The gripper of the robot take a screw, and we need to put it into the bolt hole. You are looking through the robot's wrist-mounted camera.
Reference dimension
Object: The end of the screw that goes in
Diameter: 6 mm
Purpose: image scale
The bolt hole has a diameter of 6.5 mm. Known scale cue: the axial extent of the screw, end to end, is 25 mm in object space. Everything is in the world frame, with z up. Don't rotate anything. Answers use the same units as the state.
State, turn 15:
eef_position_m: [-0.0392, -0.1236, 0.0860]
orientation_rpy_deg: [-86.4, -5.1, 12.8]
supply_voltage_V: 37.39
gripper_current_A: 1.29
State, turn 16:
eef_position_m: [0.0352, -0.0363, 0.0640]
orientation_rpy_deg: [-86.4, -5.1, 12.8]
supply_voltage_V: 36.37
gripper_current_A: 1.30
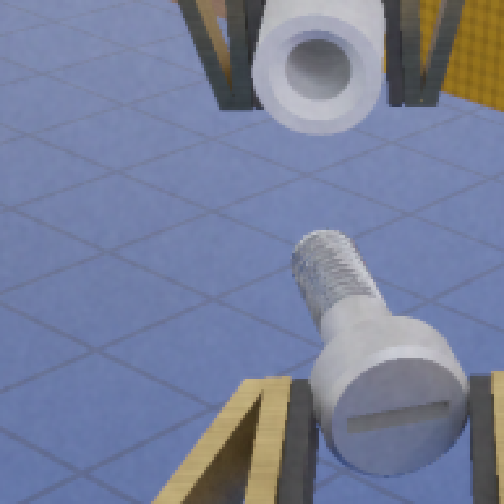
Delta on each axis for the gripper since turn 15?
[0.0744, 0.0873, -0.0220]

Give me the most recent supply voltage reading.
36.37 V
